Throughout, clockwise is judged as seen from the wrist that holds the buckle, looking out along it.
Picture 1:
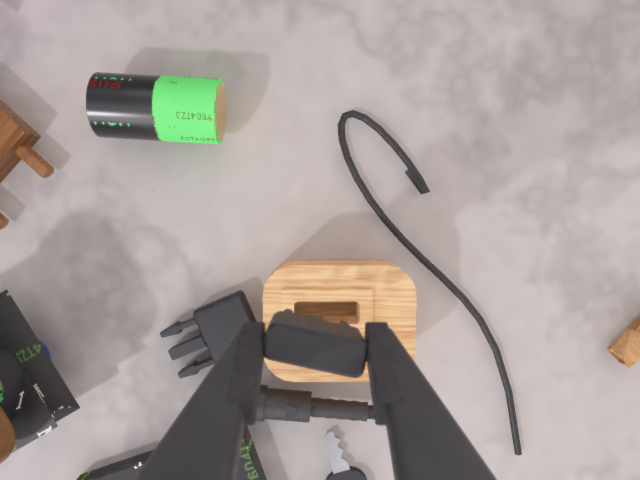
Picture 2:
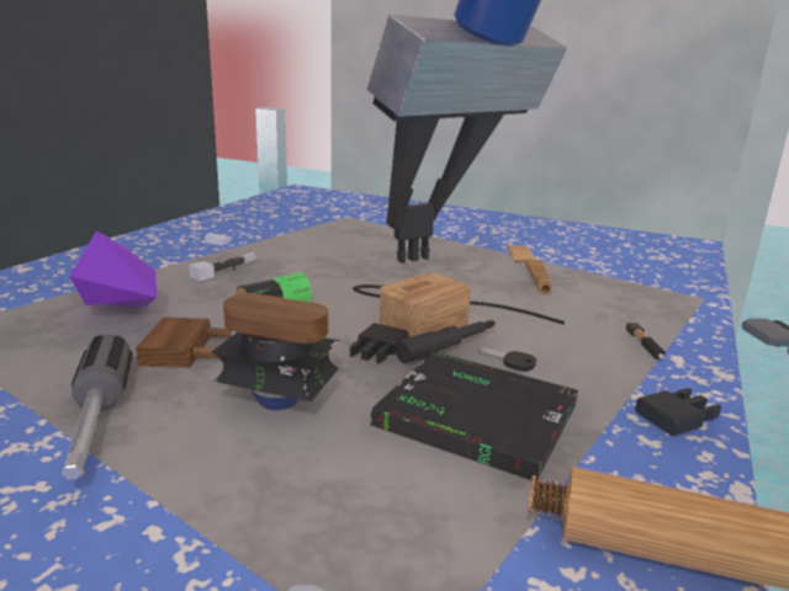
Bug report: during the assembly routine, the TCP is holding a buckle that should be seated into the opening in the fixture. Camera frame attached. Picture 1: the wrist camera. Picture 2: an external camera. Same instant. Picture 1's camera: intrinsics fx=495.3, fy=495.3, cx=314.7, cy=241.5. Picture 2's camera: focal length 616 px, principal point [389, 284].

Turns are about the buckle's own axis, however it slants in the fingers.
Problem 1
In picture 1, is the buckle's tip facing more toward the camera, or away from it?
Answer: Away

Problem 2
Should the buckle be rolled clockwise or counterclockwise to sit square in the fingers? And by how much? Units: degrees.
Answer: 12.3° counterclockwise

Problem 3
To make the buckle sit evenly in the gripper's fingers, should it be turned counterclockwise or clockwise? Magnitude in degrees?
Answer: 12.3° counterclockwise
